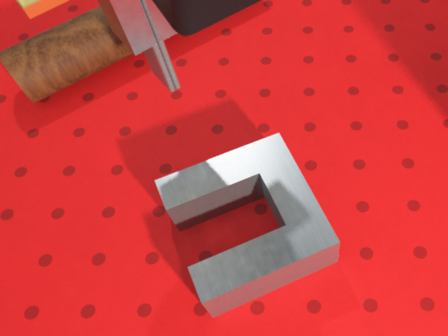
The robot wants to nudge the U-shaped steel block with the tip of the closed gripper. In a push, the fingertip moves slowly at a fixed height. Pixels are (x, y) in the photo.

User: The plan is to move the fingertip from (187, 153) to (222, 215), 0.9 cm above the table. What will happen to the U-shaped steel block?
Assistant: It slides, and turns counterclockwise by about 15° (seen from above).
